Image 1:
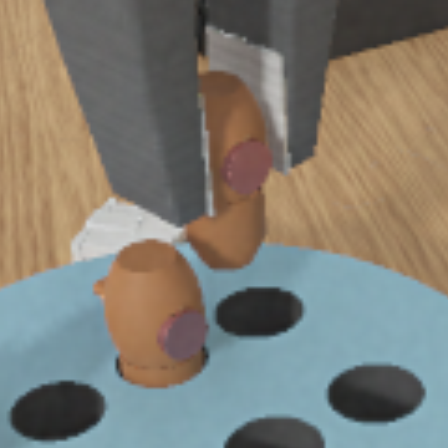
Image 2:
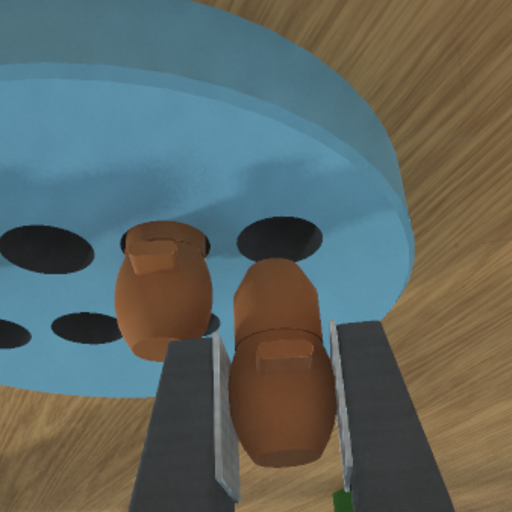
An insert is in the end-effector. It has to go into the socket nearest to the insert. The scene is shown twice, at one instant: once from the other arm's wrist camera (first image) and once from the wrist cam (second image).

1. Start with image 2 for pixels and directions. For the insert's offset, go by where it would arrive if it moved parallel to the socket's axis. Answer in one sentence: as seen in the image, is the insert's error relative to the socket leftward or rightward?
Its error is leftward.

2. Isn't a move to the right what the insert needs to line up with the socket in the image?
Yes

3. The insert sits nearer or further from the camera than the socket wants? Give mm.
Nearer, 5.4 mm.

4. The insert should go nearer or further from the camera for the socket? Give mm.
Further, 5.4 mm.
